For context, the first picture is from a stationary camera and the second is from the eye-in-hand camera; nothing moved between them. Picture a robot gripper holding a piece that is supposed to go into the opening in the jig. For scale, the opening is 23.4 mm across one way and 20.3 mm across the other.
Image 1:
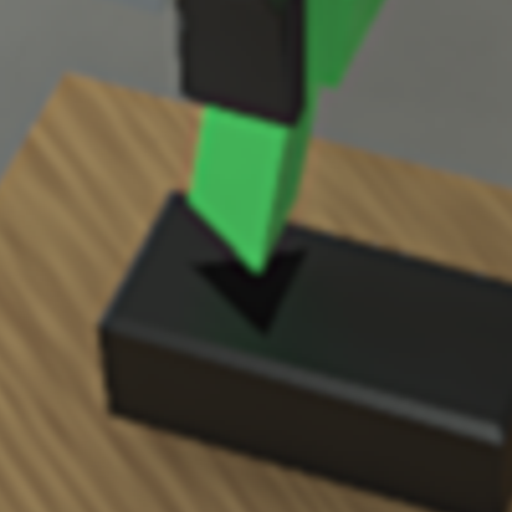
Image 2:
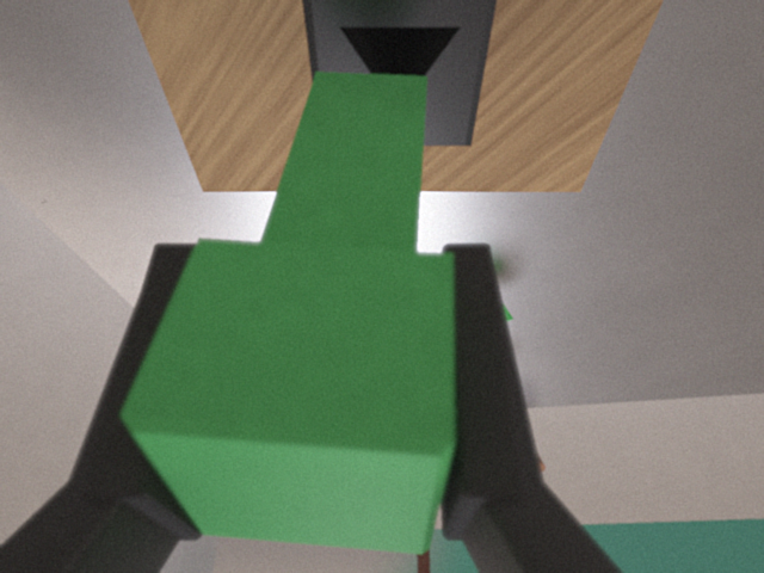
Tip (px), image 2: (371,103)
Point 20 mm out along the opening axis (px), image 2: (401,125)
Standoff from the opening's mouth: 10.3 mm
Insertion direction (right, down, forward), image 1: [0.05, 0.71, 0.70]
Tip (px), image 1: (248,222)
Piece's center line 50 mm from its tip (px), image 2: (337,296)
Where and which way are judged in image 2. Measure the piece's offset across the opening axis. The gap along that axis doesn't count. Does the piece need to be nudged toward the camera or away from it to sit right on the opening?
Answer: Toward it
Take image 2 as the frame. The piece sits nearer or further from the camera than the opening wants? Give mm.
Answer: Further, 2.8 mm.
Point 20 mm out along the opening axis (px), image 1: (250,213)
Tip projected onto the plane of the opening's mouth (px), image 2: (372,71)
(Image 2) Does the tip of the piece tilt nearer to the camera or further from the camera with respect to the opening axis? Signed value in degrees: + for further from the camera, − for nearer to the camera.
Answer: 9
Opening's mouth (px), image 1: (254,283)
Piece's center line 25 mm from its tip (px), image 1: (266,130)
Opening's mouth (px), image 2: (399,58)
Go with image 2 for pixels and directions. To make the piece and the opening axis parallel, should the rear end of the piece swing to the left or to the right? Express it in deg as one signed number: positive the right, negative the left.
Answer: 5
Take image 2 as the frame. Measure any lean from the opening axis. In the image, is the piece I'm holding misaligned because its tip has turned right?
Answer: Yes
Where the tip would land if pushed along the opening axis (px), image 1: (250,258)
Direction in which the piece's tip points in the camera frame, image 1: [-0.12, 0.72, 0.68]
